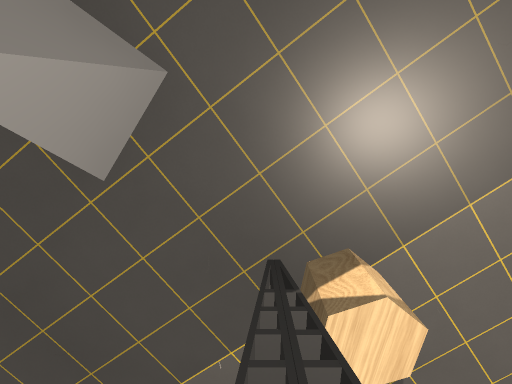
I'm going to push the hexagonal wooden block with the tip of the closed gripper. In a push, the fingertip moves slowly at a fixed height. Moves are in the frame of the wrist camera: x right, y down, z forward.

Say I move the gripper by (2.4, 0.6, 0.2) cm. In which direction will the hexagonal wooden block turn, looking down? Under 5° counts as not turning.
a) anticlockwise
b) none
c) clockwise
c

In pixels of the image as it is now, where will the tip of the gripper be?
(323, 278)

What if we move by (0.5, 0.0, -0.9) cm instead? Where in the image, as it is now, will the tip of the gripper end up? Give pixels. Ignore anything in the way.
(286, 272)

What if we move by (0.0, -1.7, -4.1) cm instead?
(282, 247)

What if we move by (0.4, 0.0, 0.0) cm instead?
(282, 266)

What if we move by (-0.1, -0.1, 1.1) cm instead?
(270, 258)
